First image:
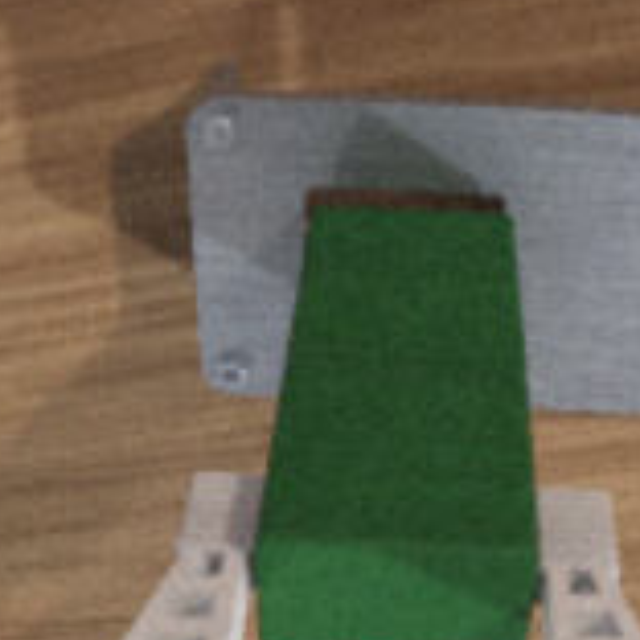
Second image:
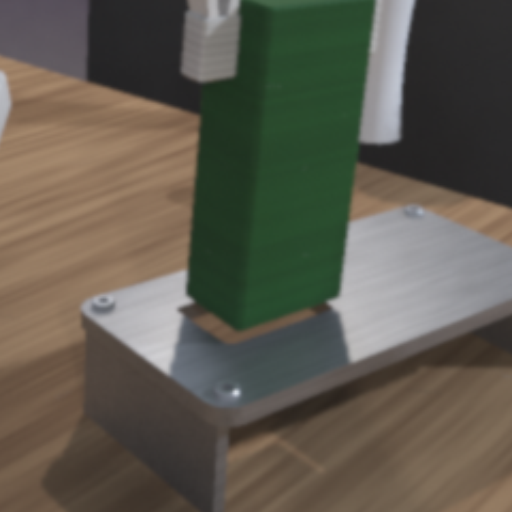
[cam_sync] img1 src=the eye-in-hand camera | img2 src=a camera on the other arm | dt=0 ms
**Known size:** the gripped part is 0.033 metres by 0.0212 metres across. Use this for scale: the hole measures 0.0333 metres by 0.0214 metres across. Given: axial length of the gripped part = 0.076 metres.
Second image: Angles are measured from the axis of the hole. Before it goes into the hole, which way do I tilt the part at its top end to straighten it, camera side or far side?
Far side

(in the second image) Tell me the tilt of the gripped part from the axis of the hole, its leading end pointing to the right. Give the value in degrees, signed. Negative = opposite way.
-1.9
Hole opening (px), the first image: (402, 247)
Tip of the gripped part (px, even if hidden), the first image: (410, 262)
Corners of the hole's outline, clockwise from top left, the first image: (303, 186), (507, 195), (497, 306), (304, 298)
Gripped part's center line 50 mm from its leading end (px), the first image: (401, 463)
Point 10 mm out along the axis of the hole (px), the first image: (401, 277)
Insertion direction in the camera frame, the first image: [0.07, -0.61, 0.79]
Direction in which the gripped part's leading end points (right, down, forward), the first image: [0.08, -0.65, 0.76]
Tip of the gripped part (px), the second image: (263, 296)
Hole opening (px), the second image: (255, 308)
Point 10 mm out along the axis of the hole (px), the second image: (257, 270)
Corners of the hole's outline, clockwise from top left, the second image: (173, 308), (278, 275), (336, 307), (229, 345)
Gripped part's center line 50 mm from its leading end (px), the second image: (283, 100)
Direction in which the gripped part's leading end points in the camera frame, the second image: [-0.09, 0.96, 0.28]
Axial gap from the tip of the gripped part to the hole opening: 3.1 mm
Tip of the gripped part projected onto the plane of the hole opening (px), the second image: (262, 308)
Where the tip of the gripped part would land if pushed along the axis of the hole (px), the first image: (410, 253)
